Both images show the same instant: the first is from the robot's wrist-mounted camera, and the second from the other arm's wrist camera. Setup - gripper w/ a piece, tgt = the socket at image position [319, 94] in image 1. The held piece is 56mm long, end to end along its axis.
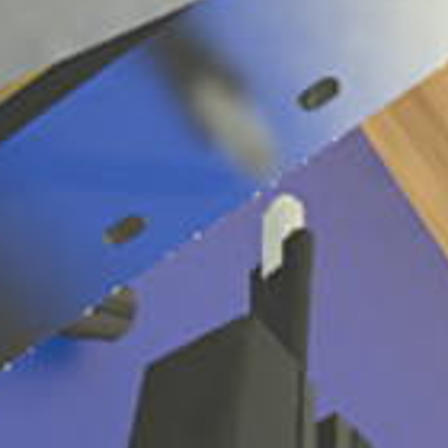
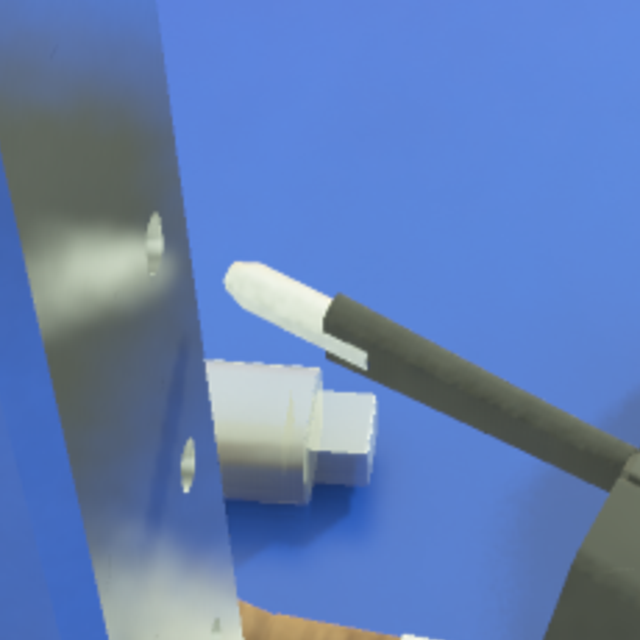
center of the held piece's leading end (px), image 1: (283, 204)
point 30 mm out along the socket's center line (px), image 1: (432, 354)
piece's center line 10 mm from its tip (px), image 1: (281, 278)
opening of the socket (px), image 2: (154, 244)
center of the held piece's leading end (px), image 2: (231, 275)
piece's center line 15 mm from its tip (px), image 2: (446, 383)
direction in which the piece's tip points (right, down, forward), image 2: [-0.88, -0.43, 0.22]
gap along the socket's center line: 2.2 mm
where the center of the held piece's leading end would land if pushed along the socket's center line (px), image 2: (197, 270)
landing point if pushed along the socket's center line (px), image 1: (276, 187)
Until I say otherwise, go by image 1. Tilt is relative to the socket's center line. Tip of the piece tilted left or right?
Right
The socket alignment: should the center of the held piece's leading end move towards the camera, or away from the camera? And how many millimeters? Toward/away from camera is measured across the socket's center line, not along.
8.1 mm towards
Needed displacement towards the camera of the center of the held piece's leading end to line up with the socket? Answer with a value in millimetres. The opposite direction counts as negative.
+8.1
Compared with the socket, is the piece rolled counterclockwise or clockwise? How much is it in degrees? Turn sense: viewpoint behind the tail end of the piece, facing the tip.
17 deg counterclockwise
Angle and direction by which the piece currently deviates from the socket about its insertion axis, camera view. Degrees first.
17° counterclockwise
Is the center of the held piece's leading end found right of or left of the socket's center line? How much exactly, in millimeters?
6.3 mm left
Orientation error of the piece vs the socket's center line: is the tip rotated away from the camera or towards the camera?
away
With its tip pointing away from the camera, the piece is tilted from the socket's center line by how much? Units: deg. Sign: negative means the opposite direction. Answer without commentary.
+12
